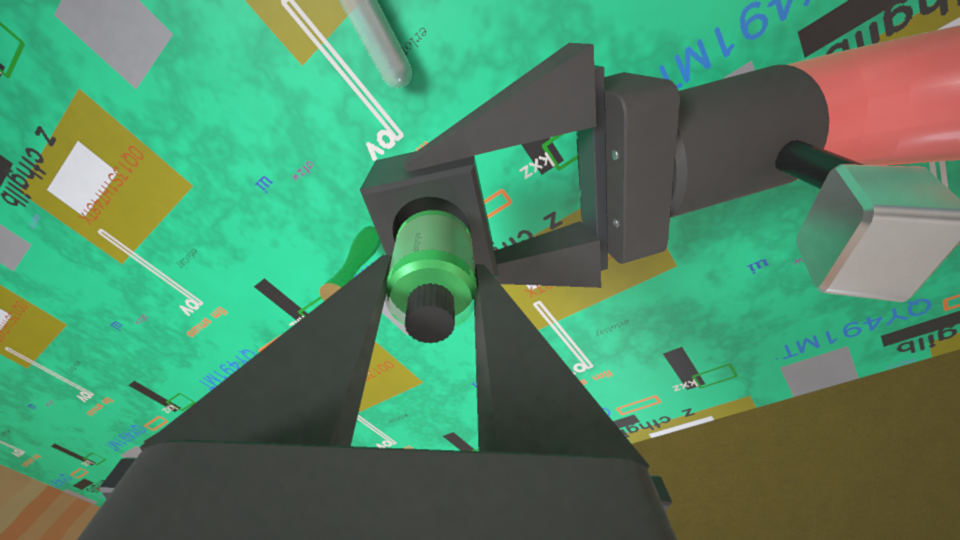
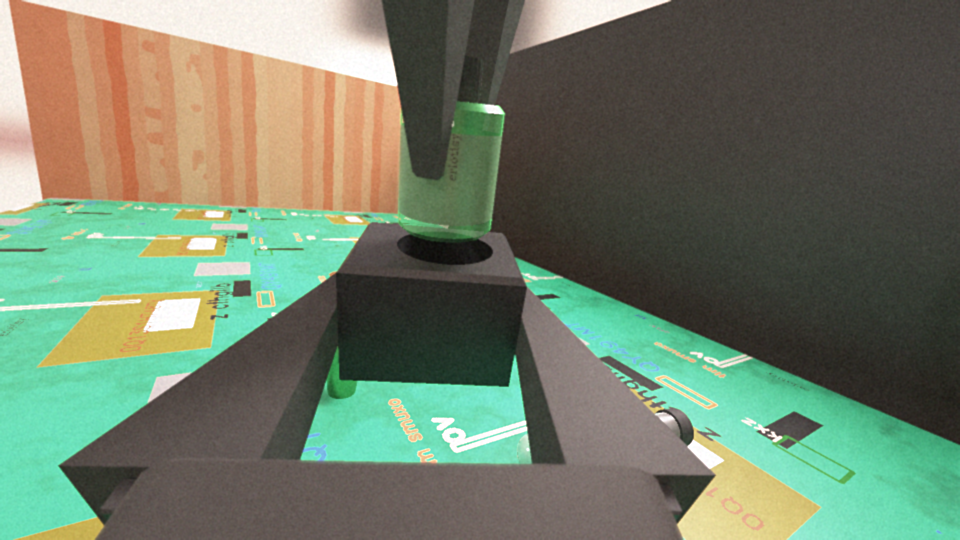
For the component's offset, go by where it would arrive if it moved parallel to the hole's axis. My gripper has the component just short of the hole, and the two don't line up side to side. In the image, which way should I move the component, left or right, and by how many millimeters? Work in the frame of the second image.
Right, 1.1 mm
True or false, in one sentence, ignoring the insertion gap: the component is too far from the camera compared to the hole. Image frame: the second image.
False, it is not too far from the camera.
